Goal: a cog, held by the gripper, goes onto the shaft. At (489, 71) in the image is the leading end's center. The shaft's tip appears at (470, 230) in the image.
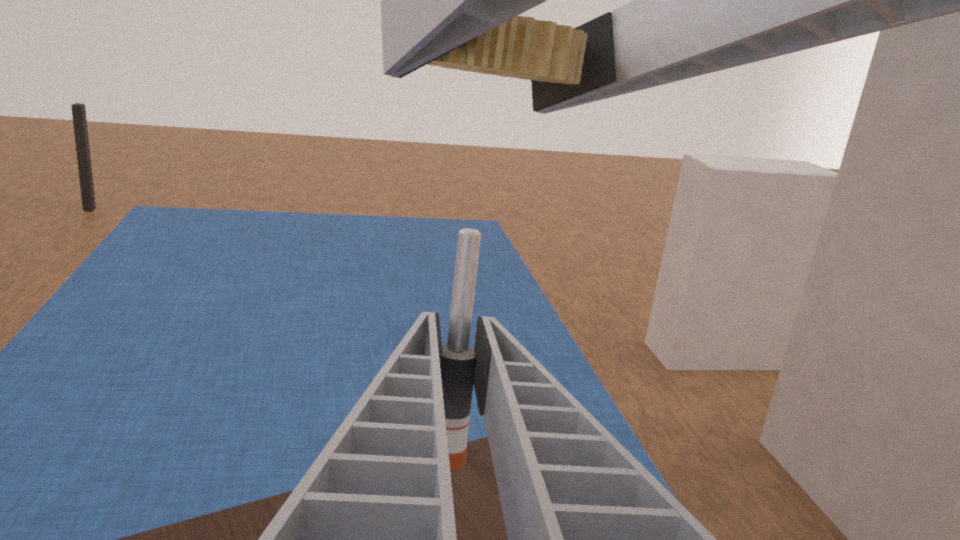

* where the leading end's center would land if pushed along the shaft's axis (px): (471, 233)
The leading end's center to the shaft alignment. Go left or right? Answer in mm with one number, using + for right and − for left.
-0.4
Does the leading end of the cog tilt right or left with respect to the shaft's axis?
left
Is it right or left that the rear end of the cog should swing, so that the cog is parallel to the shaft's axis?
left
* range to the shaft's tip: 15.9 cm
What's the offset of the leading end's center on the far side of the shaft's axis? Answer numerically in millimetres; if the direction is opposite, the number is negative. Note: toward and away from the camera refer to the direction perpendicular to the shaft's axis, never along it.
-3.5
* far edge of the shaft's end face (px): (470, 228)
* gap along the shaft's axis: 34.9 mm
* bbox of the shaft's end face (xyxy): [461, 228, 478, 232]
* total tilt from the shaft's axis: 2 degrees
